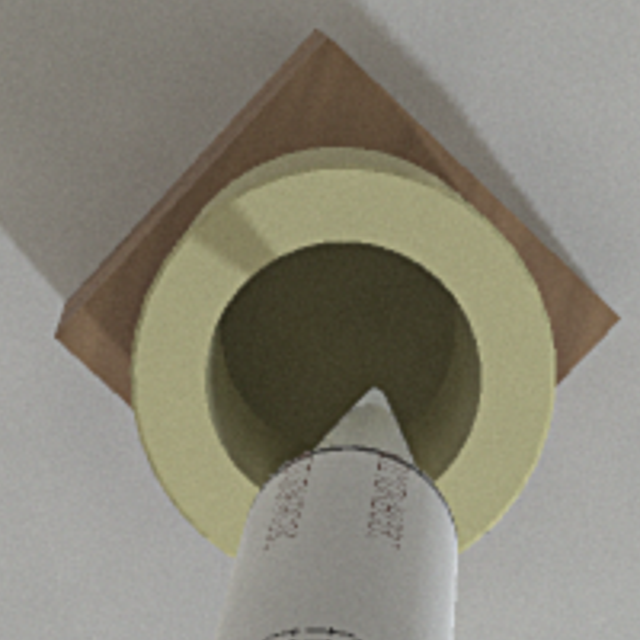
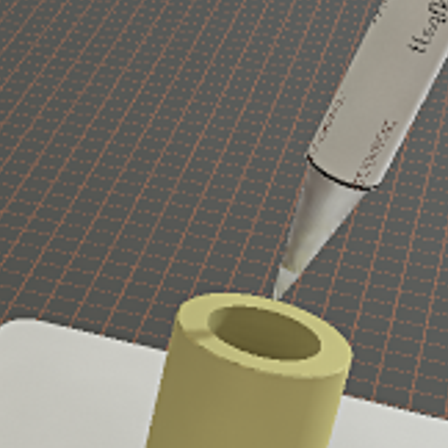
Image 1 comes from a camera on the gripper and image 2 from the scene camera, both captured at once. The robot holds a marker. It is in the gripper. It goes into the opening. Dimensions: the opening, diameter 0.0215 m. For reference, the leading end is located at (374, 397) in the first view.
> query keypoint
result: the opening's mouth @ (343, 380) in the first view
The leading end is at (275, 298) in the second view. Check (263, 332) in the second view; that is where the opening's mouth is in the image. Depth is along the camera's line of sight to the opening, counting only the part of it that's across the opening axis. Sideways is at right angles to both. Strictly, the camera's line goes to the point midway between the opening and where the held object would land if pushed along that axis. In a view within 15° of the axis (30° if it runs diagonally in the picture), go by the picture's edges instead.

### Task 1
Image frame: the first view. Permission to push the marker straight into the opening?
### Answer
Not yet. Swing the marker's back end 4° right and 11° toward the top of the picture, pivoting on its leading end. Then slide it straight in.
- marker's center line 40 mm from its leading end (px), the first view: (340, 606)
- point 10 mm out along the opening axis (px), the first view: (345, 397)
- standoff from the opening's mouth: 0.7 cm
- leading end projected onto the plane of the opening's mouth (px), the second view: (267, 328)
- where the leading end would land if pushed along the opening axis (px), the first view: (372, 387)
